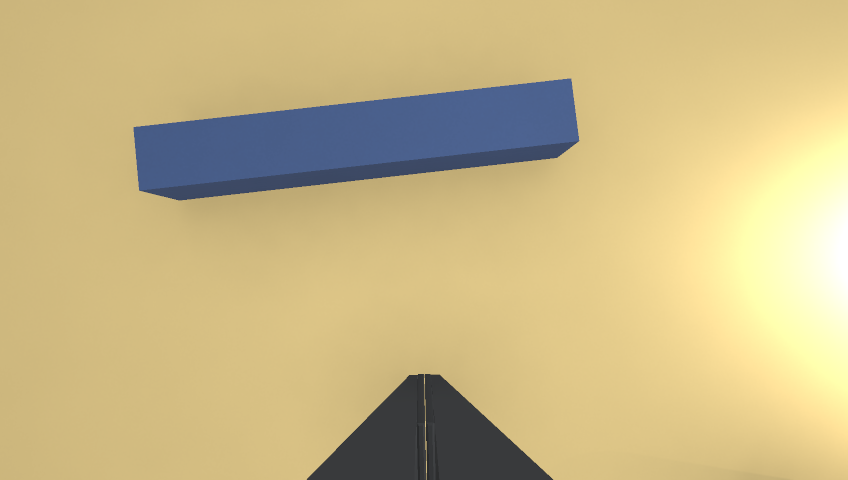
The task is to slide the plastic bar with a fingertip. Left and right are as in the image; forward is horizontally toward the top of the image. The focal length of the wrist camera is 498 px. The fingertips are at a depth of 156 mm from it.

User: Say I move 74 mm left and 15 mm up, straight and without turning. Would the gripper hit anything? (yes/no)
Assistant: no

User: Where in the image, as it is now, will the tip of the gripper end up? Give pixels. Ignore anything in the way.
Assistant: (164, 415)
